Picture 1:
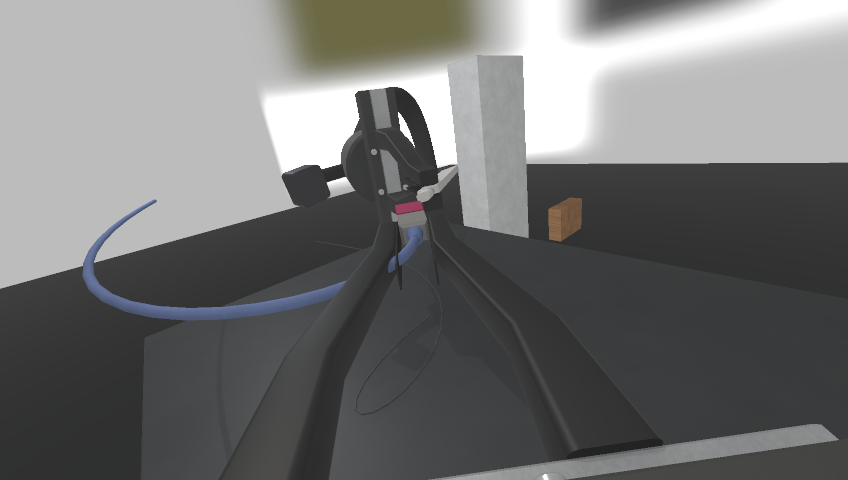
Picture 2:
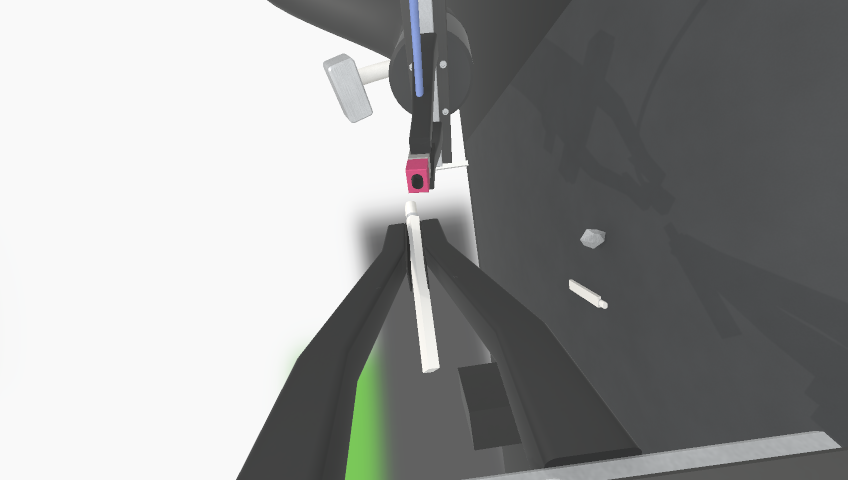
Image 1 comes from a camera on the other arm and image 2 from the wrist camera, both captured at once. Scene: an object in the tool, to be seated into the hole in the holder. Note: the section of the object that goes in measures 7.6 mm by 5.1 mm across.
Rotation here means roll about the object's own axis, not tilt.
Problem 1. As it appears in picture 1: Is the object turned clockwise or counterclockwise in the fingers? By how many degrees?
Counterclockwise, 14°
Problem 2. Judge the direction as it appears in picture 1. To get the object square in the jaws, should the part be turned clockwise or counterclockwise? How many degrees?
Clockwise, 14°
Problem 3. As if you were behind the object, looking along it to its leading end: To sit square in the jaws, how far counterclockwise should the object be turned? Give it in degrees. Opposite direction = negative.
+14
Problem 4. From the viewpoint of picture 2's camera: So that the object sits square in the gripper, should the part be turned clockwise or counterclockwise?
Counterclockwise
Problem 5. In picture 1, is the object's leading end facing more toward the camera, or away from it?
Toward
